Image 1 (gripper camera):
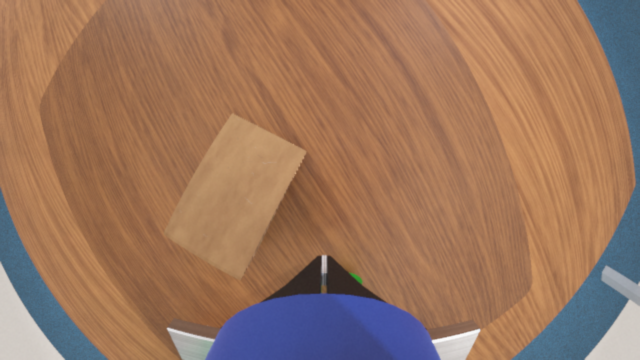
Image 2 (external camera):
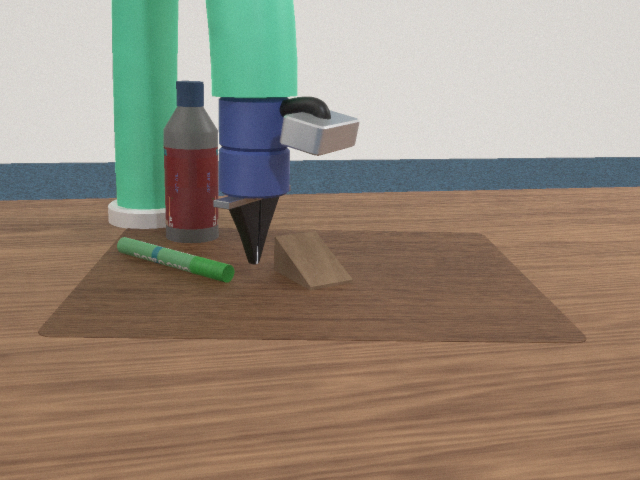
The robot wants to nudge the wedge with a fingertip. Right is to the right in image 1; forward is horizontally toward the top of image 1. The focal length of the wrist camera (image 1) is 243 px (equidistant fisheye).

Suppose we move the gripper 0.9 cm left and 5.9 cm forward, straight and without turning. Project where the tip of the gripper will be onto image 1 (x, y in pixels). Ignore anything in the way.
(303, 139)

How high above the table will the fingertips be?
1.7 cm

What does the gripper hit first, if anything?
Nothing
